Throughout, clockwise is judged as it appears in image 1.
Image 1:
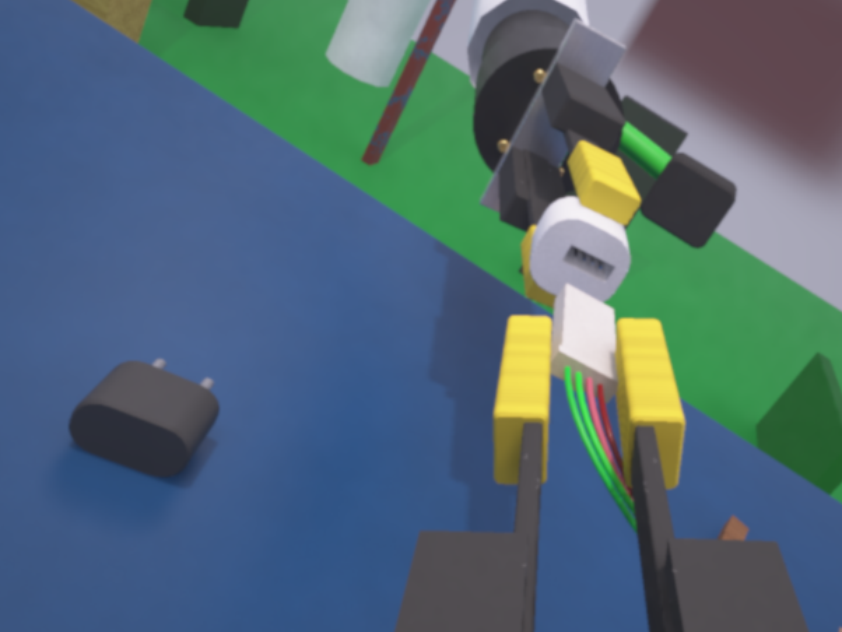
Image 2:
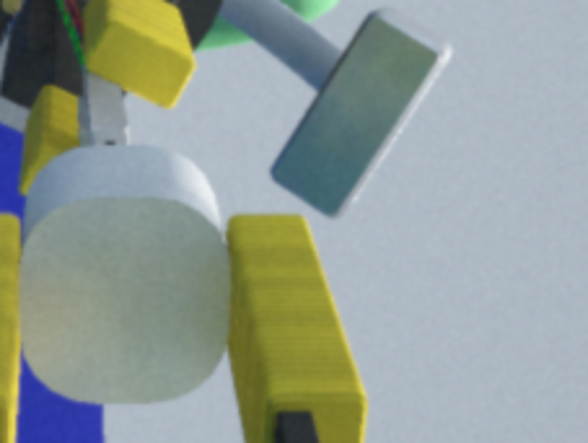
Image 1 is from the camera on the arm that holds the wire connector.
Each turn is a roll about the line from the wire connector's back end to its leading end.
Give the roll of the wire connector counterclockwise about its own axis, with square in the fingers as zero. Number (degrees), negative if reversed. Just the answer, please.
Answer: -30
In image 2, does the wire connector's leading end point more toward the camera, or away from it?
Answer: Toward
